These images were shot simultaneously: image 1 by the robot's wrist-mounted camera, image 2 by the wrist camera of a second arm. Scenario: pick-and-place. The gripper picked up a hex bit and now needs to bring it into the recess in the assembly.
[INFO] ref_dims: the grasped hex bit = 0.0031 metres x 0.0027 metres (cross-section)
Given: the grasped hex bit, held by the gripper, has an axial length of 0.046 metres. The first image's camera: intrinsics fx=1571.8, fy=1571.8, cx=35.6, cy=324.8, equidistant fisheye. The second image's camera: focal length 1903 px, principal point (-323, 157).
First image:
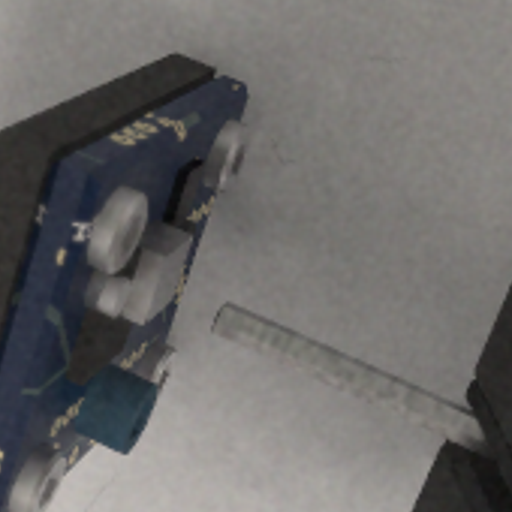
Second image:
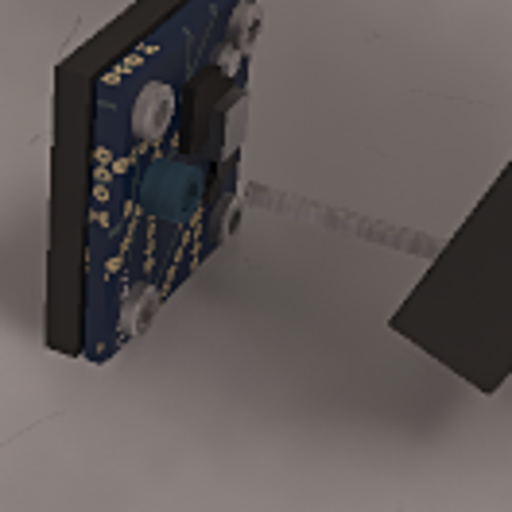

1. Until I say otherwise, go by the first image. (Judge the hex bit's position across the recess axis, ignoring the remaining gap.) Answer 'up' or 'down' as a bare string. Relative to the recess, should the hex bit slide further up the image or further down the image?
down

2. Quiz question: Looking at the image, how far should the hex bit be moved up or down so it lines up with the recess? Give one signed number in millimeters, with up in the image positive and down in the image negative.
-10.9 mm

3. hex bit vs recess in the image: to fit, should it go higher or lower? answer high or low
low
